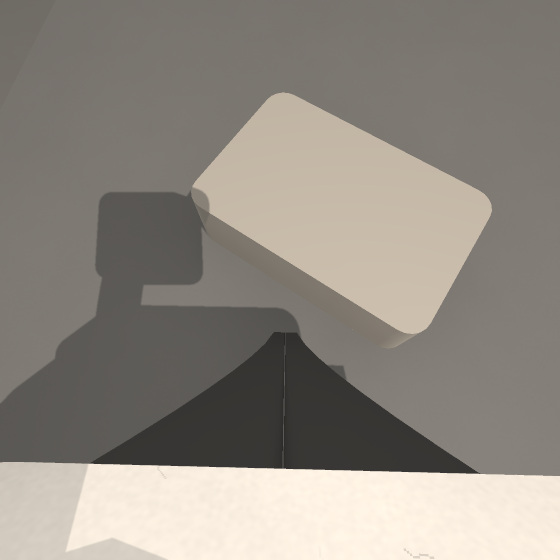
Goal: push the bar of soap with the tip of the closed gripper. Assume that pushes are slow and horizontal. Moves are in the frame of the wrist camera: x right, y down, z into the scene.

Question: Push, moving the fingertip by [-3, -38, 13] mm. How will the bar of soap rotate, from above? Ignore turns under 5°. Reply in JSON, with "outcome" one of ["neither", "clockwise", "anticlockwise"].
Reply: {"outcome": "clockwise"}

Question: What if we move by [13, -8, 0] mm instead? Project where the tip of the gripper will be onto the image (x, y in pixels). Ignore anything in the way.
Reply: [326, 311]
